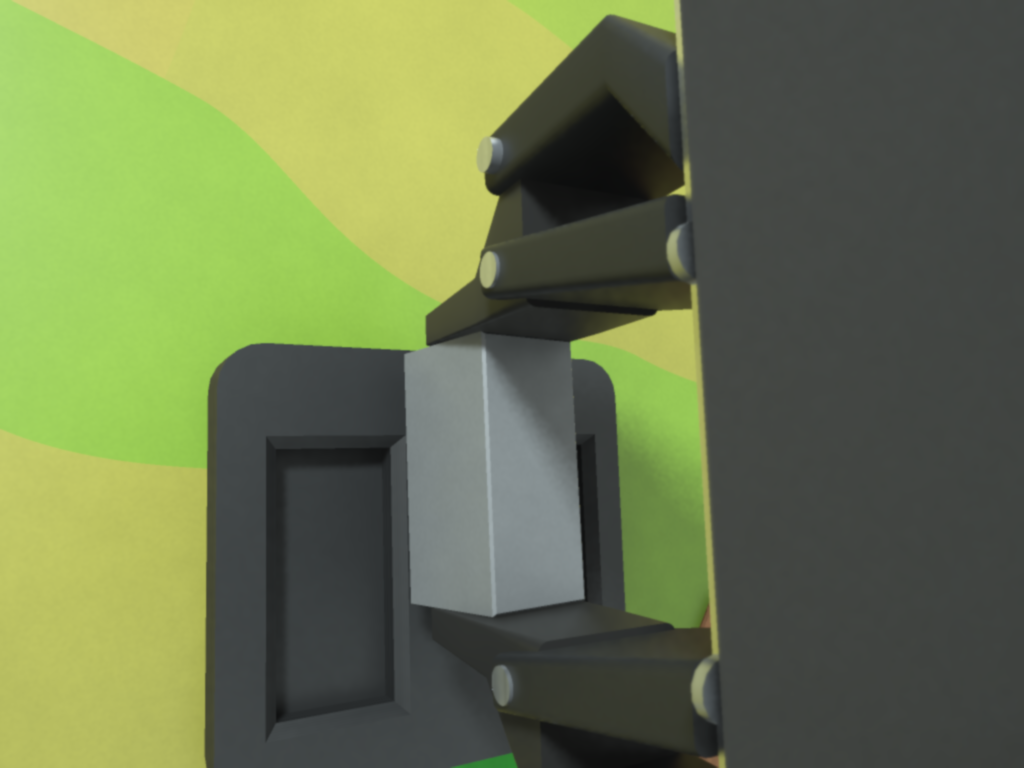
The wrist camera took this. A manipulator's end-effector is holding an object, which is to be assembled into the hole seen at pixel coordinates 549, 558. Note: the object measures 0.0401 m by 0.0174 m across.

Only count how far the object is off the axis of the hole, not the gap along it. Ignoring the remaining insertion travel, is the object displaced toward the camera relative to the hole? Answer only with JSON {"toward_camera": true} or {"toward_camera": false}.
{"toward_camera": true}

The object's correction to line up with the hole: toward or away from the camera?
Away

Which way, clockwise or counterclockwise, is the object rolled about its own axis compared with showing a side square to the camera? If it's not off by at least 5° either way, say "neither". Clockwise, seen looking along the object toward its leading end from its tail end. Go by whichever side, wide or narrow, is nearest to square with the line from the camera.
neither

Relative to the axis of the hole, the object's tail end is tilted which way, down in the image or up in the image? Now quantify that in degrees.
Up, 2°

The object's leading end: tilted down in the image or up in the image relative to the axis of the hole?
Down

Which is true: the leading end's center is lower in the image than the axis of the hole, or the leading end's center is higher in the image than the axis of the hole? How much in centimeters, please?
Higher, 1.33 cm

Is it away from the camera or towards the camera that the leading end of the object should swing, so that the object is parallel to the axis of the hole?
Away

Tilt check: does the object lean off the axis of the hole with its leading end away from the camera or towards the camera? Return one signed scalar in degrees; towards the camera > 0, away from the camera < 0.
8
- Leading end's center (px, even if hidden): (451, 474)
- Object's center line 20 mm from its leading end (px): (526, 469)
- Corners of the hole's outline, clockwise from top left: (499, 445), (587, 444), (596, 666), (507, 683)
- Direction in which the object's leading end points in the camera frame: [-0.62, 0.13, 0.77]
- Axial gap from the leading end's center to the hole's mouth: 0.49 cm
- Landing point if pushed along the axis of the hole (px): (438, 475)
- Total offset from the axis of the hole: 2.74 cm
